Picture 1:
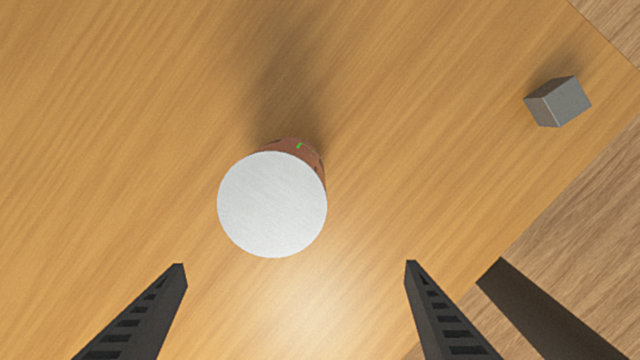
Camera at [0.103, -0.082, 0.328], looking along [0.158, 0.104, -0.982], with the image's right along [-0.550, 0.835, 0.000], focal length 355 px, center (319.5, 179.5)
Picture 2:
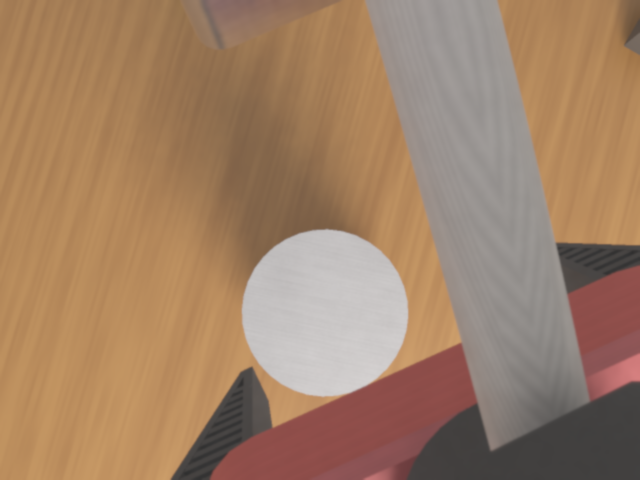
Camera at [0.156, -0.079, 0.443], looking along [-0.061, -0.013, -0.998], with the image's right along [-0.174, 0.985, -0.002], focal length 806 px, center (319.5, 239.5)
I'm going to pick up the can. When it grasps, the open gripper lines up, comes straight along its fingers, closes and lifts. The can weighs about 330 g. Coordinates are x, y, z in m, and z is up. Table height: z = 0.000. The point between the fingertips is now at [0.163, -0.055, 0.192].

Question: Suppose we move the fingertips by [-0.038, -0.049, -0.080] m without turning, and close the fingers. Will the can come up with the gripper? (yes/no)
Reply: no

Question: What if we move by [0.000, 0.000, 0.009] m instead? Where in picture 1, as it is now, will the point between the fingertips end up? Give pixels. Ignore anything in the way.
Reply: [293, 283]

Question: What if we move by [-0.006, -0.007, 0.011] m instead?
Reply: [286, 264]

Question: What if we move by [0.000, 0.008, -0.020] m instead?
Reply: [313, 263]

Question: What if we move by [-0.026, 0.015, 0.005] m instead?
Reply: [363, 245]
